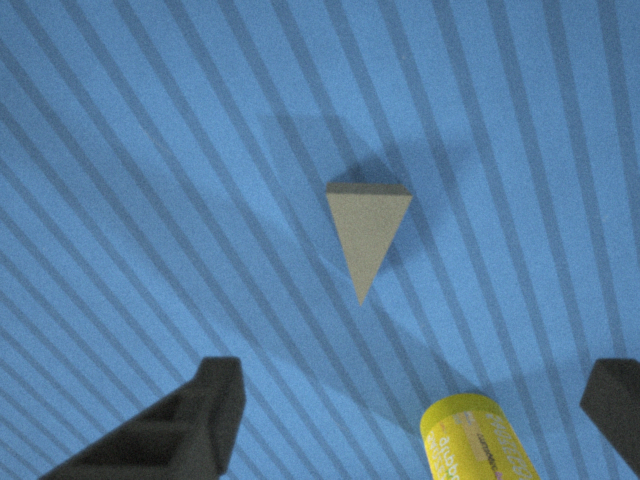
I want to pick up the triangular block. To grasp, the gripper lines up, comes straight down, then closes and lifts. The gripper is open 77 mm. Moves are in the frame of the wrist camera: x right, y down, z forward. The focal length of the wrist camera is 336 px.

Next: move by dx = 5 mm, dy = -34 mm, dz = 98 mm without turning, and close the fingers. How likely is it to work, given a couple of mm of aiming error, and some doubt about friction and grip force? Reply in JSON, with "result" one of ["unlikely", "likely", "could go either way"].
{"result": "could go either way"}

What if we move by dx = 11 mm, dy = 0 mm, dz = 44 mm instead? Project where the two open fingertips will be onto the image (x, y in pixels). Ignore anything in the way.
[302, 329] and [519, 330]

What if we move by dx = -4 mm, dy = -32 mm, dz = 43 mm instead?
[259, 242] and [477, 240]

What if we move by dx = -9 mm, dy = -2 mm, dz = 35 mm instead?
[240, 329] and [472, 330]

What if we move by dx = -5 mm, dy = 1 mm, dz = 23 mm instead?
[244, 352] and [505, 353]

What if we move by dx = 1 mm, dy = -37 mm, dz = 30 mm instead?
[268, 226] and [514, 224]

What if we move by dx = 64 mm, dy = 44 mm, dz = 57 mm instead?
[436, 430] and [633, 432]
